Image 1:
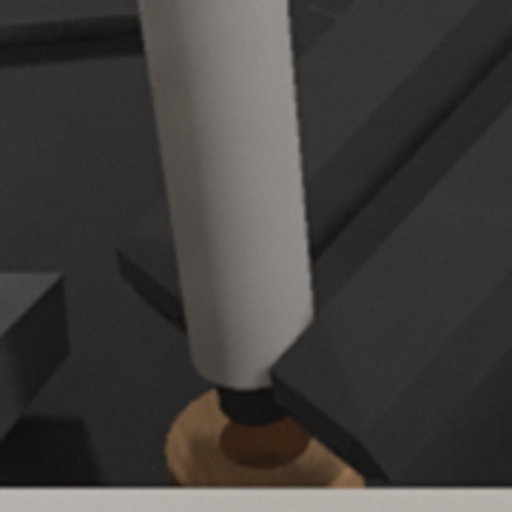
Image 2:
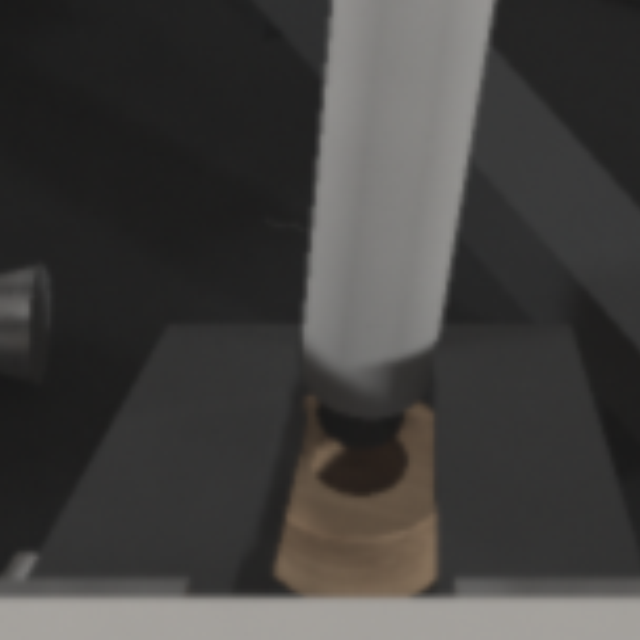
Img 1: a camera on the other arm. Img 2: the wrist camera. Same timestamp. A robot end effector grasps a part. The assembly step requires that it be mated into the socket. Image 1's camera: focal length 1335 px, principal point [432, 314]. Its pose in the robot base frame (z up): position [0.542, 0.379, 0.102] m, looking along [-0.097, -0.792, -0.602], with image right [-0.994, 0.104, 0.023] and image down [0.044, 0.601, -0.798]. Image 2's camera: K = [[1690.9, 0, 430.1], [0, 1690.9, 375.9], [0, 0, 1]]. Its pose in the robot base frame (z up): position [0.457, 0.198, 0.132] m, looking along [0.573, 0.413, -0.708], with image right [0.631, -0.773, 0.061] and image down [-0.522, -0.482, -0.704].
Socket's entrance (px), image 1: [265, 437]
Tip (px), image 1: [259, 401]
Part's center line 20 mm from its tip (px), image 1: [241, 240]
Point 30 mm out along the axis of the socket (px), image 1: [248, 203]
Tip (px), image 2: [359, 418]
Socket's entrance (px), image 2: [359, 459]
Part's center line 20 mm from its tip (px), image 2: [378, 268]
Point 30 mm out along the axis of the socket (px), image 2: [369, 233]
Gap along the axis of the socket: 5.5 mm
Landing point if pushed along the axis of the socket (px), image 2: [358, 455]
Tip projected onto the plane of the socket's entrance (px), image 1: [262, 440]
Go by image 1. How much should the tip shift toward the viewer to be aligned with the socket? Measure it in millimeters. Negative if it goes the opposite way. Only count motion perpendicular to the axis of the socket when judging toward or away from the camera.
-0.4
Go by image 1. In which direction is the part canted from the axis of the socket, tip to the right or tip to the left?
Right
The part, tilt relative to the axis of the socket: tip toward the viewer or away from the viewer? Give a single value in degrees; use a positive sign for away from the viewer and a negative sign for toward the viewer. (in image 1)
-3
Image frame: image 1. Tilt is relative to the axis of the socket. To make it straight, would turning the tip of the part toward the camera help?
No
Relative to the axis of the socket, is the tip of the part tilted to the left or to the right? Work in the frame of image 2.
Left
